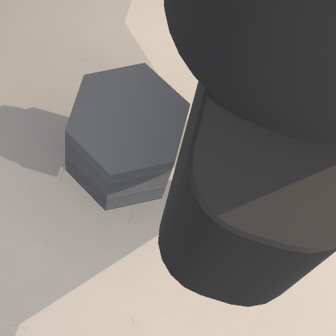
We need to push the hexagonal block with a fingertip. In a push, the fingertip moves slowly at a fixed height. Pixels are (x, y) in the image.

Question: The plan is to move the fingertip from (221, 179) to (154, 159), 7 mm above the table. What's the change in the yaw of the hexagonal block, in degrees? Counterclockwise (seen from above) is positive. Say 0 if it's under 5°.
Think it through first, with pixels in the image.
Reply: In the image, it goes mostly left.
The center of mass is at (124, 138). Projected to the push's height, it's at (122, 151).
The push's line passes through the center of mass.
Pushing left, through the center of mass, slides it with almost no turn.
Answer: 0
